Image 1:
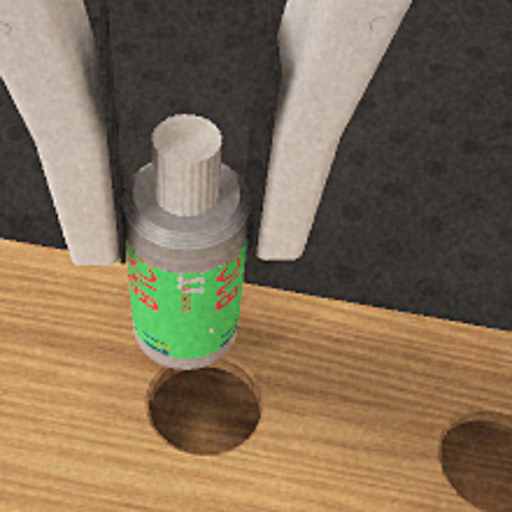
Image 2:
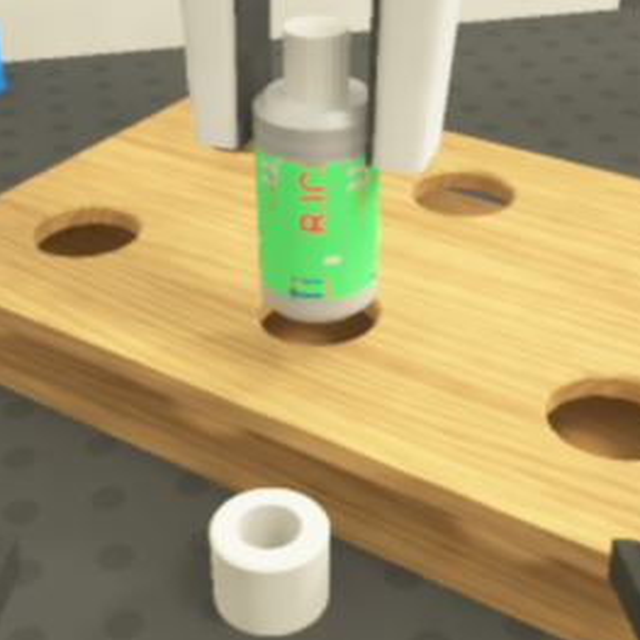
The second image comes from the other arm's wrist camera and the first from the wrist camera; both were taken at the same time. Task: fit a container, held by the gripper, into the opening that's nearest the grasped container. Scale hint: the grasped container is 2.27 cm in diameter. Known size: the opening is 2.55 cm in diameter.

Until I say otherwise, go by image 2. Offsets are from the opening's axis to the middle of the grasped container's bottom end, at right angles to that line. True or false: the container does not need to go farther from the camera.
False
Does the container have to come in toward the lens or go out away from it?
out
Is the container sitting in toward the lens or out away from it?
in
